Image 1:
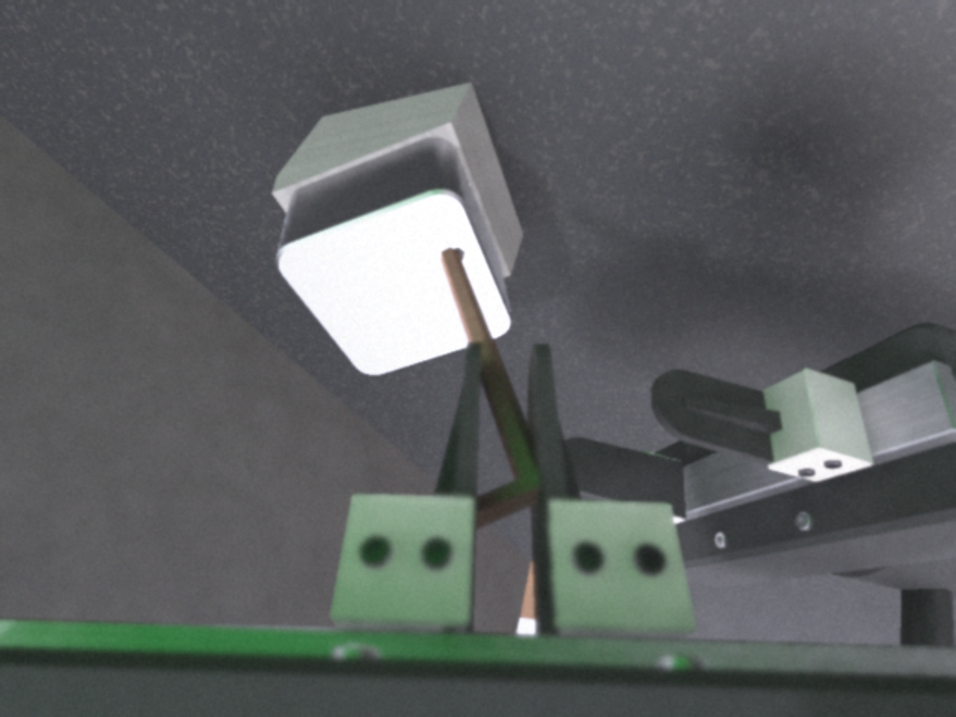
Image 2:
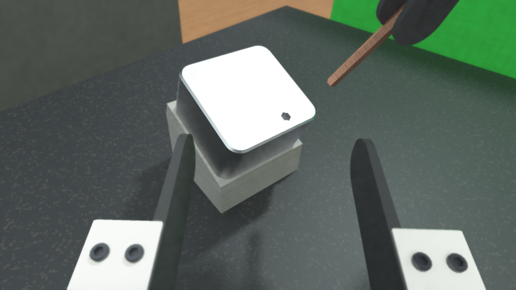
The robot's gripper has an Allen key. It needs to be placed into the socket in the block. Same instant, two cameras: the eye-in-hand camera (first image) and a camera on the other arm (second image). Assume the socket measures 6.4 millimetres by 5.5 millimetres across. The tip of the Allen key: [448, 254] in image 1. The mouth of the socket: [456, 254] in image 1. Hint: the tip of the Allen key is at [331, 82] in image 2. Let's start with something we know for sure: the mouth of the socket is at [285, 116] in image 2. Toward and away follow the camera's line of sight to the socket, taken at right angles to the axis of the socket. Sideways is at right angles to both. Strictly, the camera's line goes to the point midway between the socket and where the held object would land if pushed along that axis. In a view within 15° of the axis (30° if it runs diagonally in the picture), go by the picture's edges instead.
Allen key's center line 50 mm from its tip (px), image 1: [501, 396]
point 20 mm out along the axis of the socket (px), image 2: [300, 94]
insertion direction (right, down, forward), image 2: [-0.29, 0.49, 0.82]
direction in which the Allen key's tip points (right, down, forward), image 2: [-0.37, 0.37, 0.85]
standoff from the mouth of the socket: 24.3 mm
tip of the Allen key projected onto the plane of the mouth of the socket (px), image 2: [311, 109]
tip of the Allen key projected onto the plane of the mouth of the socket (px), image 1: [442, 203]
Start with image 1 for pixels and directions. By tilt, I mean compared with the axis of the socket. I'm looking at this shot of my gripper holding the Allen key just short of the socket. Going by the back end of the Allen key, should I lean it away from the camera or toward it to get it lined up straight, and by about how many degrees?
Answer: Away from the camera, 3°
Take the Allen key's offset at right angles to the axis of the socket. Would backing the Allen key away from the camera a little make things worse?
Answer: No
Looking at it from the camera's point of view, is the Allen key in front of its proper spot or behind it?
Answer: front
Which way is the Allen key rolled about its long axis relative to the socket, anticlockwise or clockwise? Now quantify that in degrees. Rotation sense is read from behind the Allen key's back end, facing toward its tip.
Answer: anticlockwise, 2°
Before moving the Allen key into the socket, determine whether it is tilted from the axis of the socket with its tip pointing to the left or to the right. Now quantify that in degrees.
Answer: left, 8°
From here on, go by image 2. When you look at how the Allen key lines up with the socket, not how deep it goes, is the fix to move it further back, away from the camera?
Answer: No
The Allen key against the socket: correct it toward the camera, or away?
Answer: toward the camera
